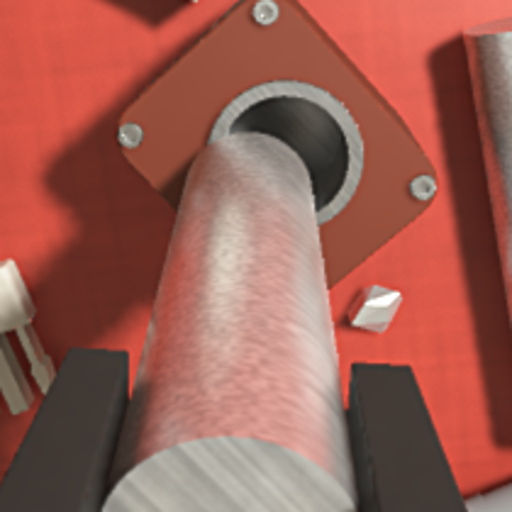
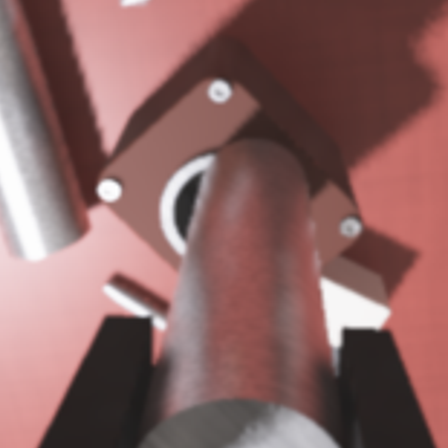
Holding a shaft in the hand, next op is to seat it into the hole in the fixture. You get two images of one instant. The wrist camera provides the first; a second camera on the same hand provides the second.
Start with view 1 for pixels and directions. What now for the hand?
Tilt the shaft's back end 3° toward the top of the picture, pivoting on its leading end. Shift the shaft 8.9 mm to the right and 8.4 mm toward the top of the picture. Then push it straight in.
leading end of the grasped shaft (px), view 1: [248, 193]
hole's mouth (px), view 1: [284, 159]
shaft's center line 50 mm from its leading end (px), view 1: [243, 278]
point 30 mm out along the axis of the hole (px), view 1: [284, 192]
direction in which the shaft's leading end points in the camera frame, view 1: [0.02, -0.28, 0.96]
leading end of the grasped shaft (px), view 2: [254, 189]
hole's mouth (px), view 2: [224, 214]
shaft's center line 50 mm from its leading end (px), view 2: [250, 262]
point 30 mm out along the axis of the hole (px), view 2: [220, 262]
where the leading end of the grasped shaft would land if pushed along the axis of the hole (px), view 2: [254, 187]
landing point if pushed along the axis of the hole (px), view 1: [248, 192]
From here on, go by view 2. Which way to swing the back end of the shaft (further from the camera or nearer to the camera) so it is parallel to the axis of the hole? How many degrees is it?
further, 3°
